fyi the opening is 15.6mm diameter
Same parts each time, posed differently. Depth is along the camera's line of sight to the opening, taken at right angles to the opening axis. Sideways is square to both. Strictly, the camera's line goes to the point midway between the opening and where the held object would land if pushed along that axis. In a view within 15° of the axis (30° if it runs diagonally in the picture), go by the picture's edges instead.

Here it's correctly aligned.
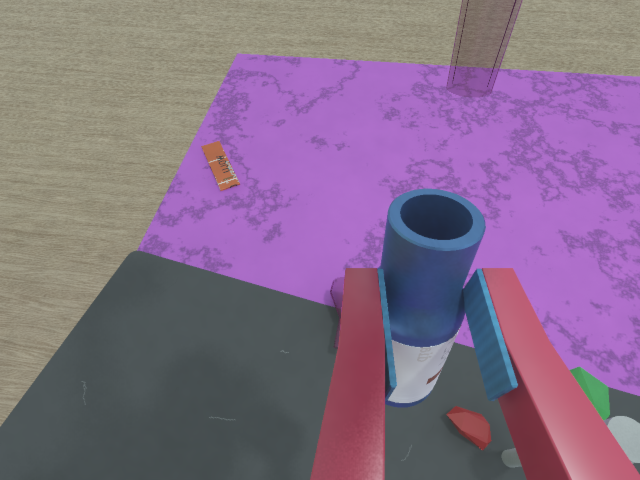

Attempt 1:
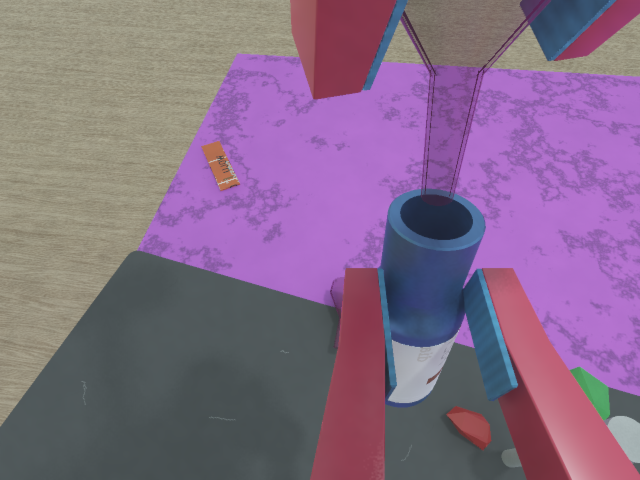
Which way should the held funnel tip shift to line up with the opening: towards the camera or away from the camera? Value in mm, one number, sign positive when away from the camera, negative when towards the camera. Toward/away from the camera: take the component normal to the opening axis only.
-6.0

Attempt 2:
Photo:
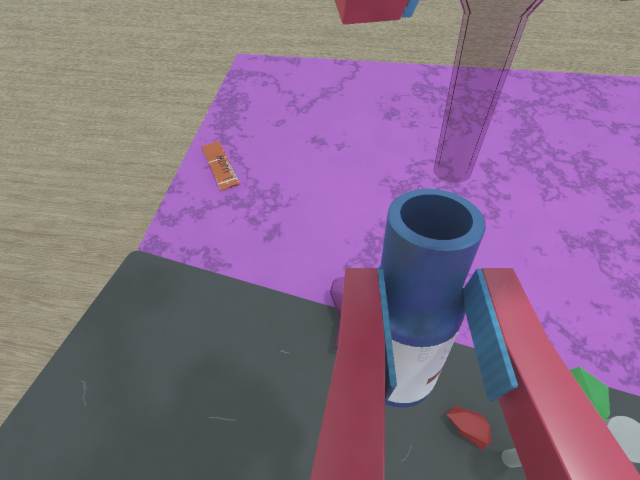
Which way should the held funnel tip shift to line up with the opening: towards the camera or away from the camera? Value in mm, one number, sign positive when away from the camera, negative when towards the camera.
-1.3
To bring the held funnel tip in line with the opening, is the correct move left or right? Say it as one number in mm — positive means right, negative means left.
-0.9

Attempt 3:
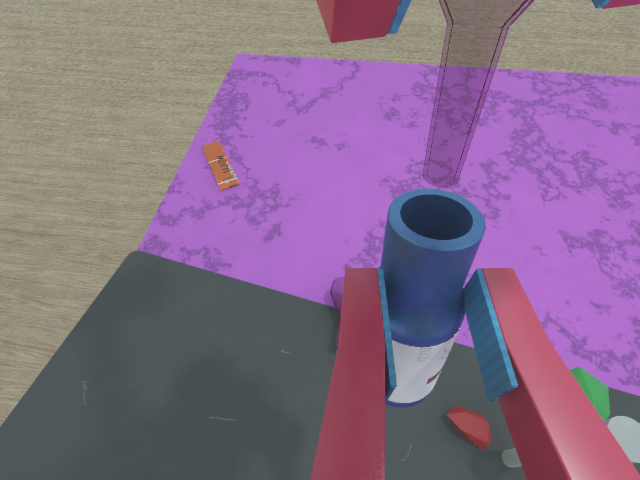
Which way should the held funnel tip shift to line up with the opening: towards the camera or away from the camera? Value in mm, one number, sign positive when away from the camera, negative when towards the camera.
-1.3
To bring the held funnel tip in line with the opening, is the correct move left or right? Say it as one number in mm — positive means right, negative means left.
1.1

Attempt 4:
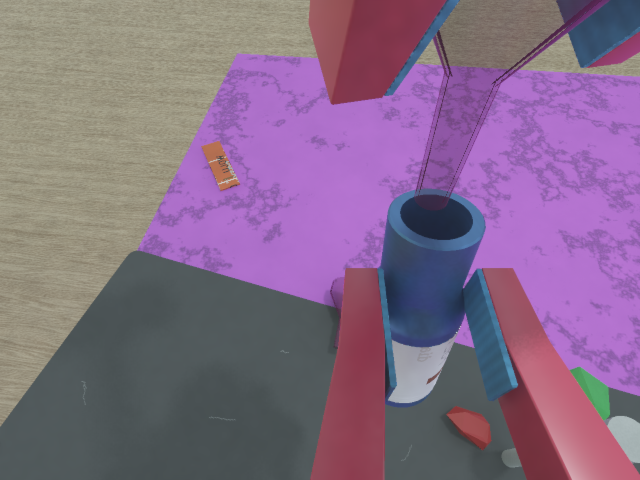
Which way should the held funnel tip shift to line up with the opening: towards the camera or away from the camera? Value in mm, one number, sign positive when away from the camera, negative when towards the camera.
-2.3
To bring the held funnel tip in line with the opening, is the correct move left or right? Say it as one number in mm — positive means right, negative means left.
1.9

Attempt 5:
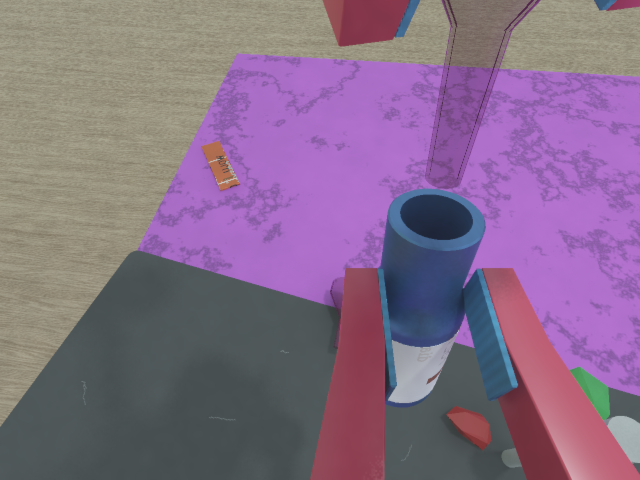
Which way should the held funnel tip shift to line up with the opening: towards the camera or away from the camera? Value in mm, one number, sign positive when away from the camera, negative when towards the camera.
-1.5
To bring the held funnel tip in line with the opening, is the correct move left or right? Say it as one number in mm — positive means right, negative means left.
0.5

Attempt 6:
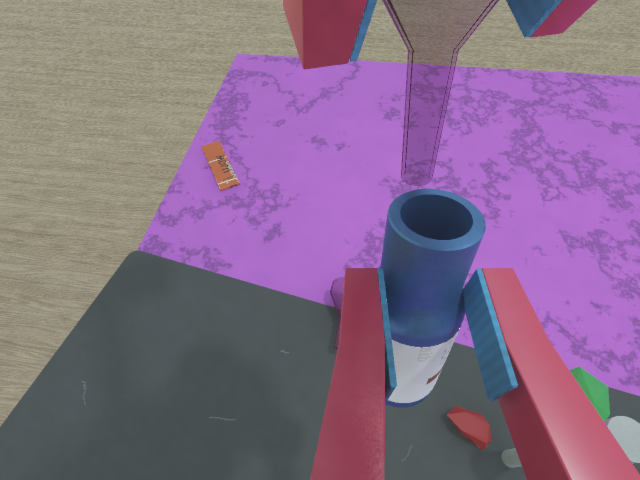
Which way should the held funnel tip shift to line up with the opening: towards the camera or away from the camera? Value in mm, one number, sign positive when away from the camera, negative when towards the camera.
-9.3
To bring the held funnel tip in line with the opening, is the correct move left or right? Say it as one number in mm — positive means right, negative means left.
6.0

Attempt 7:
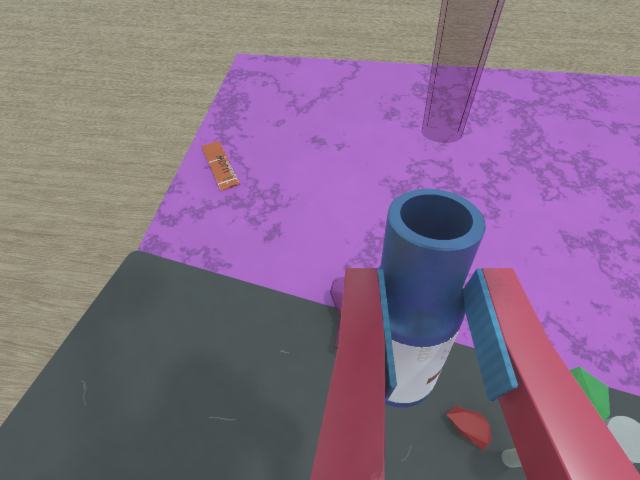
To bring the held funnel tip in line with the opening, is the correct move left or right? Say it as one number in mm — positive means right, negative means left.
2.7
